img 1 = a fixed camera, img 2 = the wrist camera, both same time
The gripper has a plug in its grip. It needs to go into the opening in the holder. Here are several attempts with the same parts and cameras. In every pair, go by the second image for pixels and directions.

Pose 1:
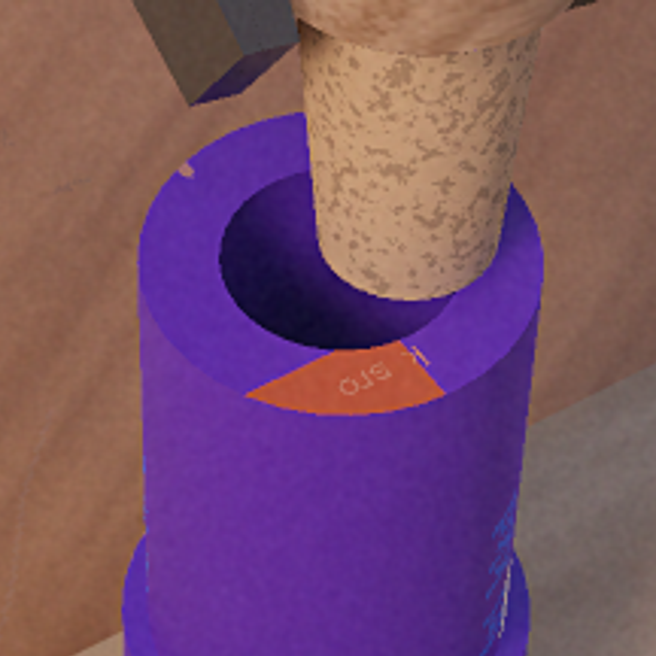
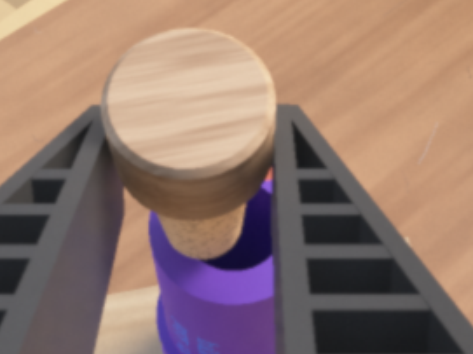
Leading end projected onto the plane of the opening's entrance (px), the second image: (203, 224)
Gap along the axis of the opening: 0.4 mm

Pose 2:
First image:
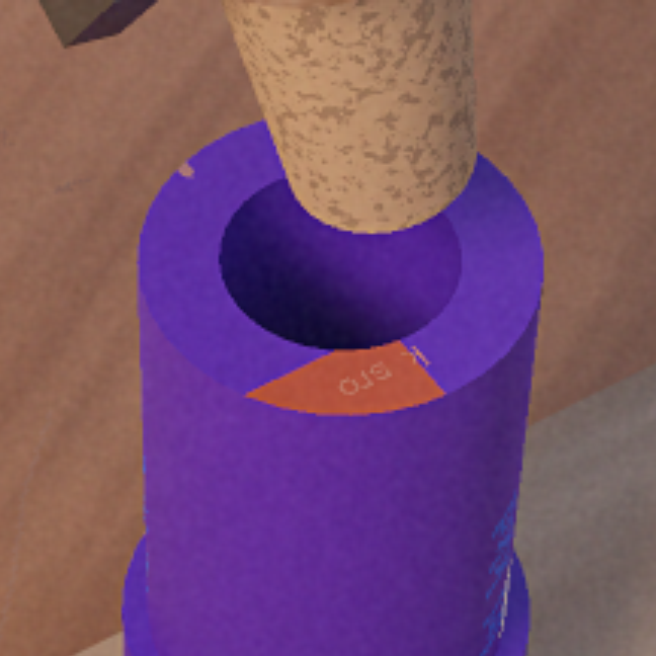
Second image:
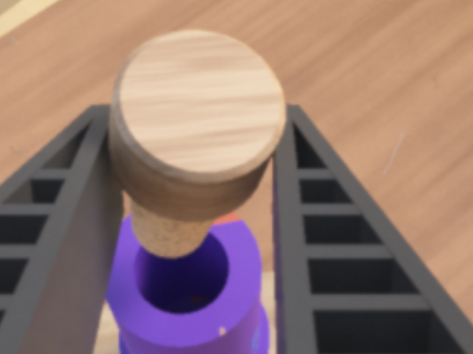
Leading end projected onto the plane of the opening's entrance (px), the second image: (175, 250)
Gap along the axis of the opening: 12.8 mm

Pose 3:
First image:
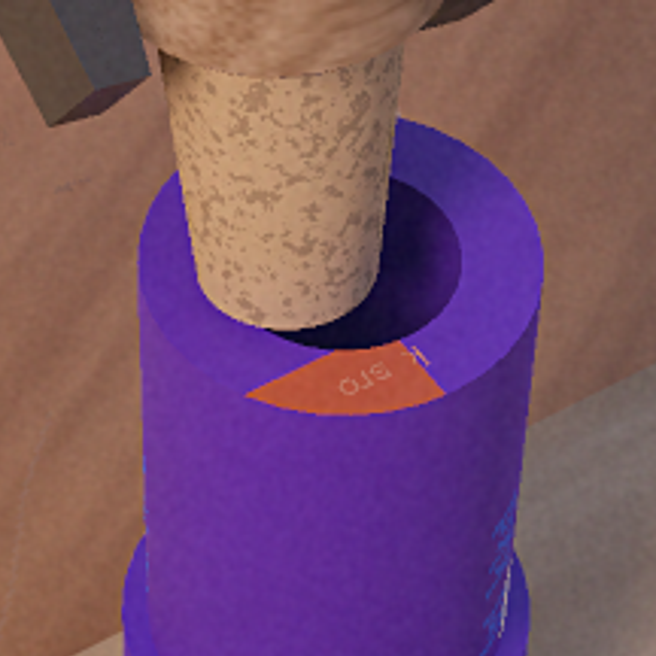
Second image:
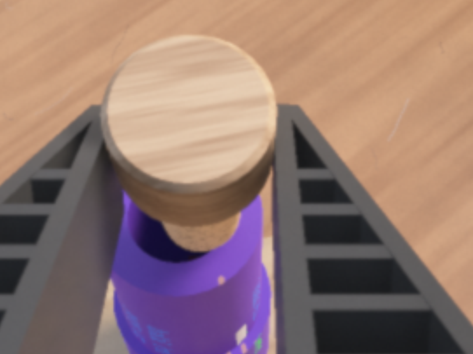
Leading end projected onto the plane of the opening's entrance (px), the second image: (201, 216)
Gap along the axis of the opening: 0.6 mm
